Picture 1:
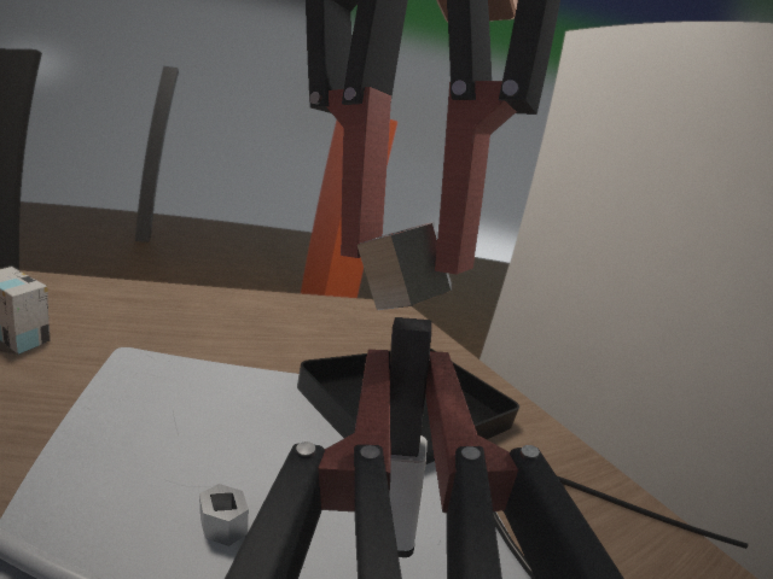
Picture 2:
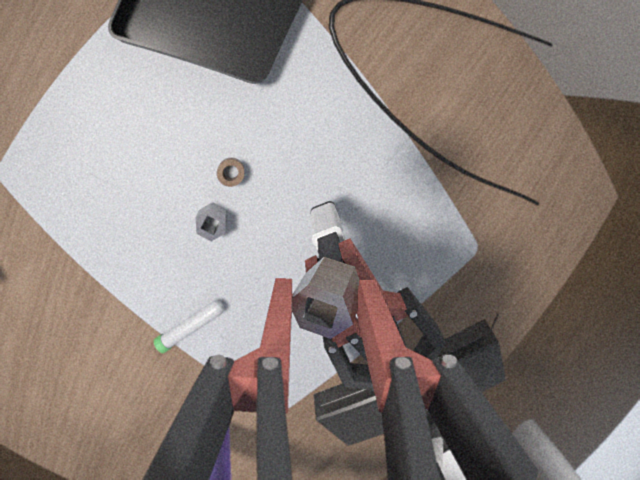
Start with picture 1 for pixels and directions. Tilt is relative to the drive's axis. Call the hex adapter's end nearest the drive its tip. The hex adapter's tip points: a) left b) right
b

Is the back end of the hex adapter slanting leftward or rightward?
It slants leftward.

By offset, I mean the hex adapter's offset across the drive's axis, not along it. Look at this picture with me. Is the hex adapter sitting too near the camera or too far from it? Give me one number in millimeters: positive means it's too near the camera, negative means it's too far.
-5 mm

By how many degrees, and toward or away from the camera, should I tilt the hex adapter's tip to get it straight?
3 degrees, away from the camera.
